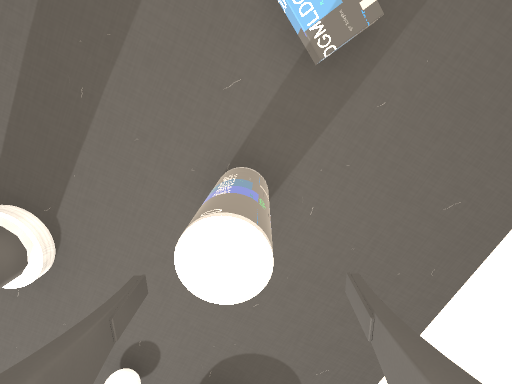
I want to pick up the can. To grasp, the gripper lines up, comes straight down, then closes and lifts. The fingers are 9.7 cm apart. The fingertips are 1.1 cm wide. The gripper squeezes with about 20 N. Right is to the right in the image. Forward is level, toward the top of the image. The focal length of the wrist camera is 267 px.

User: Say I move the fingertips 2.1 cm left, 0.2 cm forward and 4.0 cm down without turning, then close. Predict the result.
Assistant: It's held firmly, and lifts cleanly.

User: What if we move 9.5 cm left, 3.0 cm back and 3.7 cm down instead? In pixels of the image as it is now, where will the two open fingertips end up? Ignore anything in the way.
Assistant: [33, 286] and [177, 285]

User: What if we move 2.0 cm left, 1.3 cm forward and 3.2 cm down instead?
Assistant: [134, 231] and [297, 229]

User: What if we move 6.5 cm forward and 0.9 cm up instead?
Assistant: [119, 153] and [367, 147]

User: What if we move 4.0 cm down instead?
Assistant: [173, 245] and [326, 243]

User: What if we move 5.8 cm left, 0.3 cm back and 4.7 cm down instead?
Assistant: [91, 244] and [235, 242]

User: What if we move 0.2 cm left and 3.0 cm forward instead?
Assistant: [136, 227] and [347, 224]

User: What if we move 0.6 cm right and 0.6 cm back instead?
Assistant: [161, 294] and [357, 293]

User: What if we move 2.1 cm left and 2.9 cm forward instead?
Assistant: [95, 229] and [304, 226]
